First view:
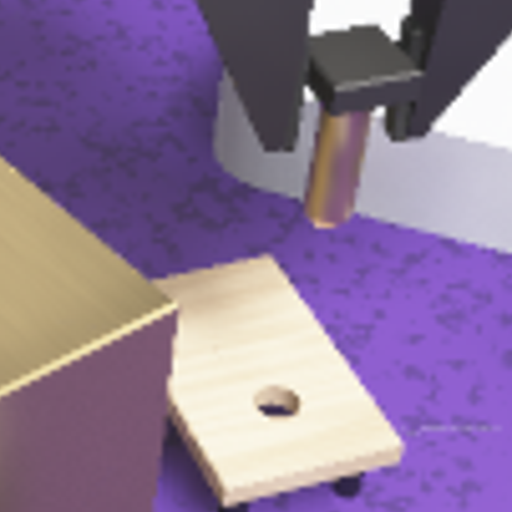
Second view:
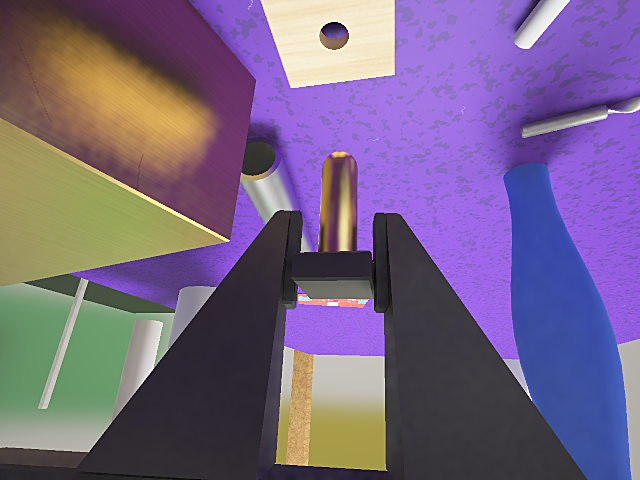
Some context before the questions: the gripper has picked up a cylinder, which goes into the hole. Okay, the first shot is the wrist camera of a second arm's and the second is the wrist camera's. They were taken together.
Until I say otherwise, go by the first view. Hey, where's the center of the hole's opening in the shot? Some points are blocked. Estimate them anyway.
(277, 402)

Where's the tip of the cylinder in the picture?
(325, 222)

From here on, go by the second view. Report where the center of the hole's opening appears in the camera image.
(334, 36)

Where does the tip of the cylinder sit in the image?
(340, 155)

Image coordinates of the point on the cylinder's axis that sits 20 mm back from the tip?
(338, 235)

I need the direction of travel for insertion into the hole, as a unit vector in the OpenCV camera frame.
[0.05, -0.92, 0.40]

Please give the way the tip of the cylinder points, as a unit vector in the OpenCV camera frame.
[0.05, -0.92, 0.40]

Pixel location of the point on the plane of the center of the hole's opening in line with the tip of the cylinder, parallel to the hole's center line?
(343, 36)

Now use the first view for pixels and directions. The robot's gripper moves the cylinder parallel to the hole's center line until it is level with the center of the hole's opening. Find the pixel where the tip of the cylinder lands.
(291, 401)

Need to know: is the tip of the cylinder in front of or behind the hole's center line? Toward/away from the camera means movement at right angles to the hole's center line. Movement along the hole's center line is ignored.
Behind

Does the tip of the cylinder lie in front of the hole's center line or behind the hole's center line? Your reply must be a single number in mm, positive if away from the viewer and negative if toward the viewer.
0.9
